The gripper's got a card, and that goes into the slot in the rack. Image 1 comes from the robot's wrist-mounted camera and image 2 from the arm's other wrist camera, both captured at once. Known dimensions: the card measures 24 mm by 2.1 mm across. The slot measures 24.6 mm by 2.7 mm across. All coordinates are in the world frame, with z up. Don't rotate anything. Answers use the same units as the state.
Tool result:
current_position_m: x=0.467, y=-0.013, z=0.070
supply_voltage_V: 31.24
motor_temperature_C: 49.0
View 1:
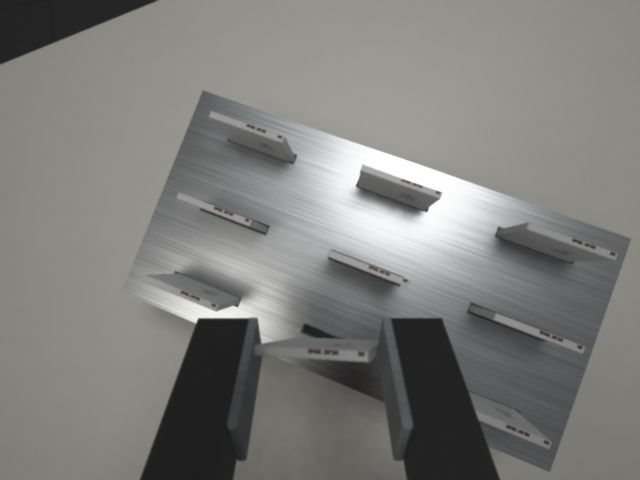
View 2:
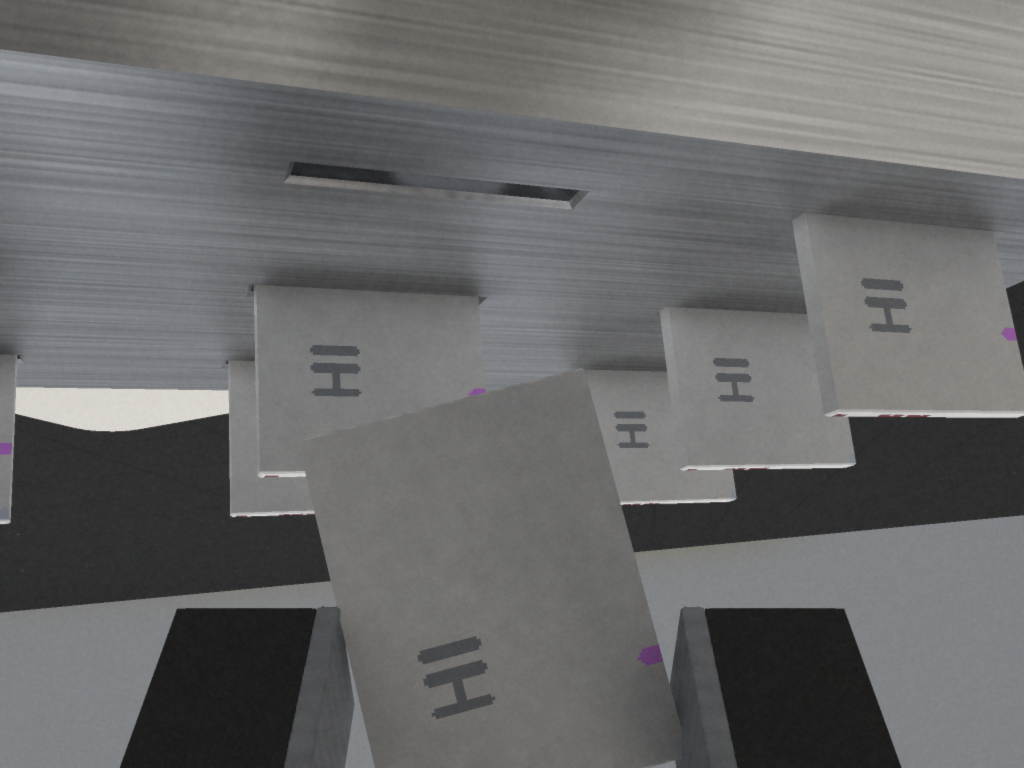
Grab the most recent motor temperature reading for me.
49.0 C
